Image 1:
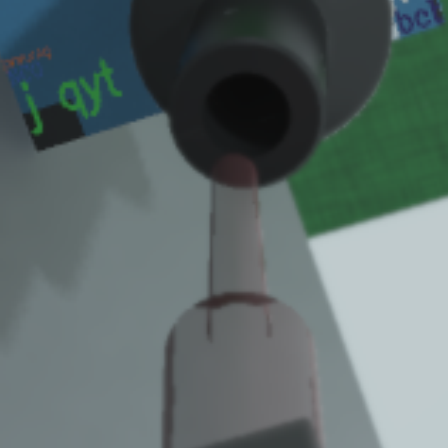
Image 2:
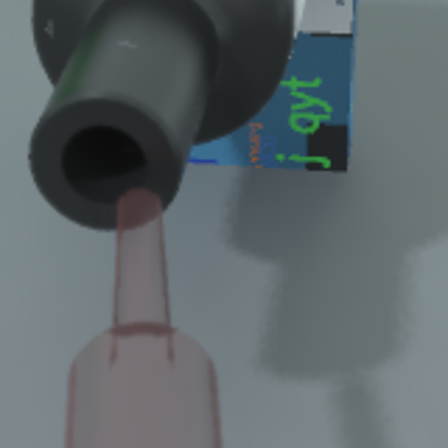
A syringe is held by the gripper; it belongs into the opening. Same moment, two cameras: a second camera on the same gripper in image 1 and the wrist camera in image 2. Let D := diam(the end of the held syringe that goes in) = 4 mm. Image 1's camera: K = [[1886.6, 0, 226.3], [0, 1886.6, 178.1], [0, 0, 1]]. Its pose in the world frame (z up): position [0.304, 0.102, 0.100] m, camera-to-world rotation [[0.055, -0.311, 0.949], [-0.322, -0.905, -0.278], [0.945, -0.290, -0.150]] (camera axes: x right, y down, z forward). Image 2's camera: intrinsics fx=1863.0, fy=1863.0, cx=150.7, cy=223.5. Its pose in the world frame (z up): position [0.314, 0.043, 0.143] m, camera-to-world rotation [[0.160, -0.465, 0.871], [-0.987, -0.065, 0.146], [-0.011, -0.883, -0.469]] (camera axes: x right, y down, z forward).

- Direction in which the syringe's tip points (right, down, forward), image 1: [-0.01, -0.46, 0.89]

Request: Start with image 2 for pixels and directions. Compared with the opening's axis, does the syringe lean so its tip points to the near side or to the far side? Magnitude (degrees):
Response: Far side, 4°

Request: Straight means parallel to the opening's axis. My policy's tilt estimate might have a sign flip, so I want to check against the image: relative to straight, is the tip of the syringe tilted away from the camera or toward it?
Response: The tip is tilted away from the camera.
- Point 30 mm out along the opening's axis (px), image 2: [13, 382]
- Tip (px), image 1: [233, 174]
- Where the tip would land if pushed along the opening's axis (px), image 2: [146, 190]
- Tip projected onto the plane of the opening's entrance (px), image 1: [235, 161]
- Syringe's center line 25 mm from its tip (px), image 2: [142, 392]
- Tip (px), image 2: [139, 208]
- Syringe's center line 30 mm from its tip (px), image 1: [241, 409]

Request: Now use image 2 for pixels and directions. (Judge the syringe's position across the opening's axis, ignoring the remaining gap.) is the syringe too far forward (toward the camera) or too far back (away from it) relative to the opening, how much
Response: too far back, 0.7 mm

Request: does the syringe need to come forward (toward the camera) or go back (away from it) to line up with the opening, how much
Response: forward, 0.7 mm
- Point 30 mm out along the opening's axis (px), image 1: [222, 259]
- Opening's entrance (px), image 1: [246, 115]
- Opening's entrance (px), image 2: [104, 164]

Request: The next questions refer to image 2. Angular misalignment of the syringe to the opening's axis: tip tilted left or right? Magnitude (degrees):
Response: Left, 9°
